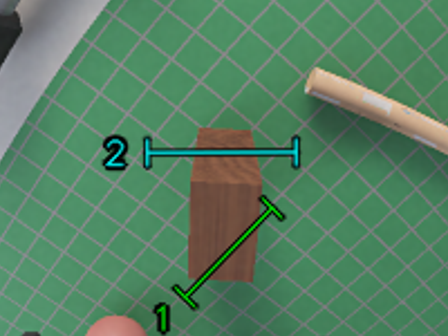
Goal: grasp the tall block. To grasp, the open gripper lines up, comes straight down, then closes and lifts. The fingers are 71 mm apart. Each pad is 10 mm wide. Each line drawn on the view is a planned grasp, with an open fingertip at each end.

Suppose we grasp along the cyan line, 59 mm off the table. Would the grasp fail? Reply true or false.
false
